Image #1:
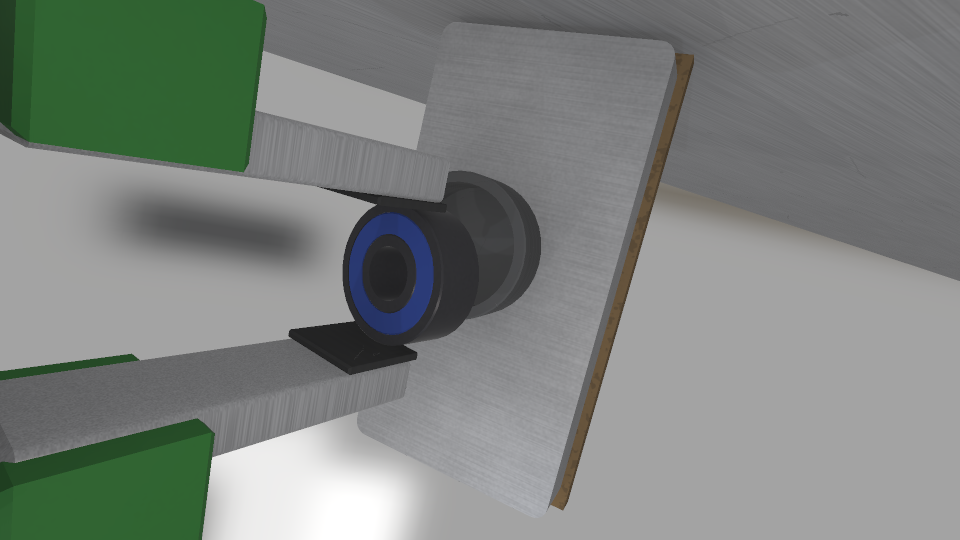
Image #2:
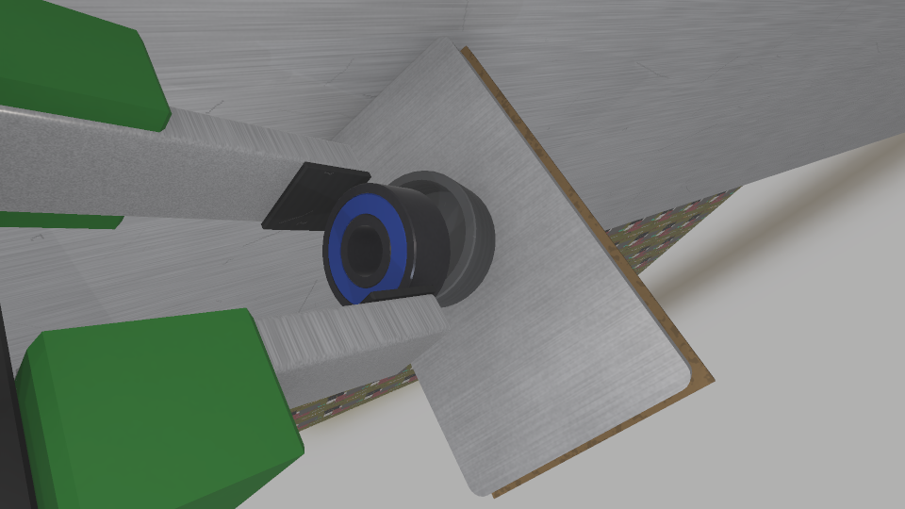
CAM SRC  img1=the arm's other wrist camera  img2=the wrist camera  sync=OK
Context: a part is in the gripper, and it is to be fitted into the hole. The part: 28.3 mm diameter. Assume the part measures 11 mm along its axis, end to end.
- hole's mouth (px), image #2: [413, 236]
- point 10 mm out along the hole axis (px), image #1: [432, 244]

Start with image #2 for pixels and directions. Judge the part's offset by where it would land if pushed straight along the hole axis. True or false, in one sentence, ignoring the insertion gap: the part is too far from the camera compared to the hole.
False, it is not too far from the camera.

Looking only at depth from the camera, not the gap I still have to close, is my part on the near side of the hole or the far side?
It's on the near side.
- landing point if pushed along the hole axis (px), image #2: [423, 257]

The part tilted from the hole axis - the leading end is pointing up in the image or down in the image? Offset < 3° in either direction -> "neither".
up

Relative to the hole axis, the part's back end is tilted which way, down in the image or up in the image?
down
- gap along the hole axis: 9.7 mm
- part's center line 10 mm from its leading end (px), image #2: [367, 250]
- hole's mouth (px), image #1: [454, 245]

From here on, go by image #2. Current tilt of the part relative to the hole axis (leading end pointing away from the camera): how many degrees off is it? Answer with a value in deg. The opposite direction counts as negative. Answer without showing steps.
-6

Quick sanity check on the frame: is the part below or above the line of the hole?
Below
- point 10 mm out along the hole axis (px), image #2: [389, 228]
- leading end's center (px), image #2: [400, 250]
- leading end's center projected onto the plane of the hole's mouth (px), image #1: [446, 271]
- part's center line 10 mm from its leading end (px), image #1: [391, 273]
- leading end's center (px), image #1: [425, 273]
